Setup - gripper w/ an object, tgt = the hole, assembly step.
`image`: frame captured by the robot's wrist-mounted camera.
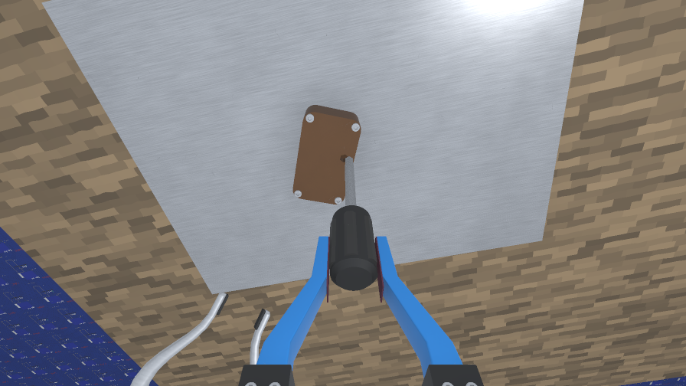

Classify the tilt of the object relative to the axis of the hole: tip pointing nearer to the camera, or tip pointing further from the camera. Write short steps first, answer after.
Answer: If it were straight, the object would be seen about 23° from end-on
It's seen about 28° from end-on
Its rear end leans 28 - 23 = 5° further from the camera, so its tip points nearer to the camera
So: Nearer
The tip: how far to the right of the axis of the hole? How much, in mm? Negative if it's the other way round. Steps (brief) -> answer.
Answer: Tip at [349, 159], hole at [344, 158]
Gap along the axis ≈ 11.3 mm
Pushed straight in, it lands at [348, 154]
Its miss has a component of 4.6 px to the right
Scale that way ≈ 1.14 px/mm
Offset = 4.6 / 1.14 = 4.0 mm
So: 4.0
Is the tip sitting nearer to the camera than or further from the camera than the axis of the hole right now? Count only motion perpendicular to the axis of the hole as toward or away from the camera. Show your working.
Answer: Tip at [349, 159], hole at [344, 158]
Gap along the axis ≈ 11.3 mm
Pushed straight in, it lands at [348, 154]
Its miss has a component of 3.0 px nearer to the camera
Scale that way ≈ 1.06 px/mm
Offset = 3.0 / 1.06 = 2.8 mm
So: Nearer
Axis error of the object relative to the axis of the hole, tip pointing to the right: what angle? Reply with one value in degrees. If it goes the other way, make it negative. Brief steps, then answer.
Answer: Tip at [349, 159]
50 mm back along its center line: [350, 193]
If it were straight, that would be at [352, 187]
The difference has a component of 2.6 px to the left
At about 1.42 px/mm, that's 2.6 / 1.42 = 1.8 mm
Its rear end leans asin(1.8 / 50) = 2° that way, so its tip points to the right
So: 2
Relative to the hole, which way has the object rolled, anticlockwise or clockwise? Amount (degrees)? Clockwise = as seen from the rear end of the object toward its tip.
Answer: Unclear from this view: somewhere between 0° and 30° anticlockwise. A closer look or another angle would help.
